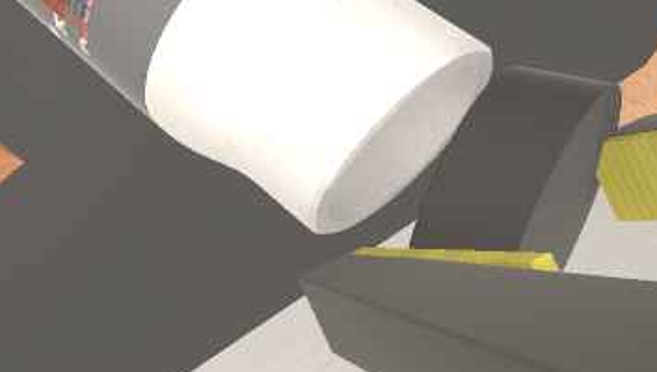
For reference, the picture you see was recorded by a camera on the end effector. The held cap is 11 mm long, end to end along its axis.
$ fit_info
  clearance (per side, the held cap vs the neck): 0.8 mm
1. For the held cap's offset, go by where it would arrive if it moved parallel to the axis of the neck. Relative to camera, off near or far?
Far

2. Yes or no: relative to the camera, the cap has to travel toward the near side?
Yes

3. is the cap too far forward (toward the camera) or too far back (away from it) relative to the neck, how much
too far back, 5 mm

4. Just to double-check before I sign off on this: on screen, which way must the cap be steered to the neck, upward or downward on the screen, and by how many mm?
Upward, 1 mm

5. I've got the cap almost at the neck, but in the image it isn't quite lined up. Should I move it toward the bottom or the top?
top

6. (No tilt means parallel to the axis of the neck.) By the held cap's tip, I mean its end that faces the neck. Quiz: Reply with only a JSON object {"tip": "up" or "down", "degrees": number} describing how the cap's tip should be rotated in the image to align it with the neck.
{"tip": "up", "degrees": 21}

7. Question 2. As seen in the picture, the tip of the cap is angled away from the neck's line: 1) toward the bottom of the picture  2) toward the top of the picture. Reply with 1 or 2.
1

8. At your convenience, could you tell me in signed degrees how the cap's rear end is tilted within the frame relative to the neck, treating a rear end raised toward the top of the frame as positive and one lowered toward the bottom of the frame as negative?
+21°
